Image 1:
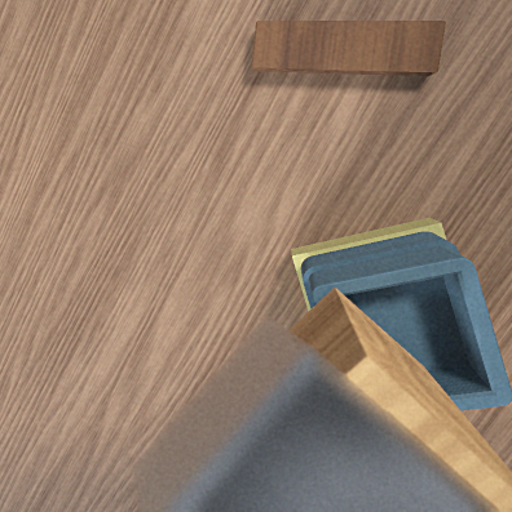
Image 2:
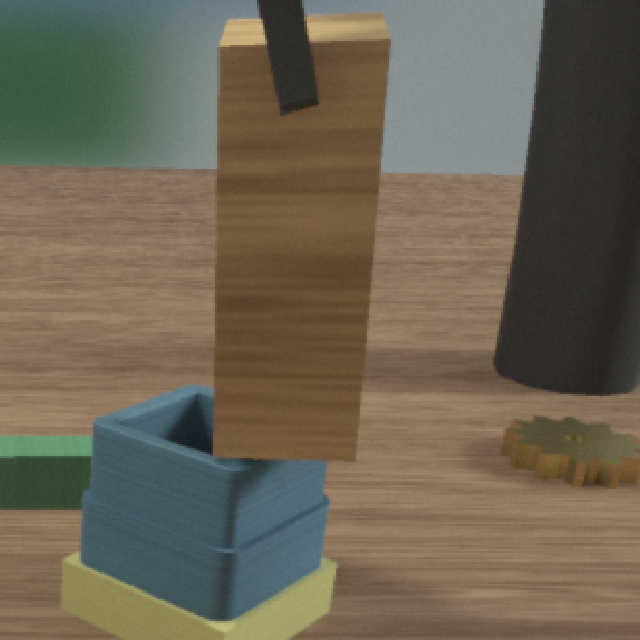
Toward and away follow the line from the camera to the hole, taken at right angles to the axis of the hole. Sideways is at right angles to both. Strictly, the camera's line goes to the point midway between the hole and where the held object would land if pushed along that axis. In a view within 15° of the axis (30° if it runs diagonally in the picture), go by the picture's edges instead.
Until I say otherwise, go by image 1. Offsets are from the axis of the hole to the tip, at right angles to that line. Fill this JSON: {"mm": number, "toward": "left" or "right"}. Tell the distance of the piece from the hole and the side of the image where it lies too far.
{"mm": 21.4, "toward": "left"}
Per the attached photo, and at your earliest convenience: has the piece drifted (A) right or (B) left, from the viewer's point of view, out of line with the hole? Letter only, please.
B
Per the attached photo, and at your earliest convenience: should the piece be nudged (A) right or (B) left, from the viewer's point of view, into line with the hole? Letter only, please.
A
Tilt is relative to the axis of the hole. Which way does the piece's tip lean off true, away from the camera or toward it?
Away
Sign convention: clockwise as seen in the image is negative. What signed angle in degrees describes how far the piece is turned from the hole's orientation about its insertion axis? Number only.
32.0
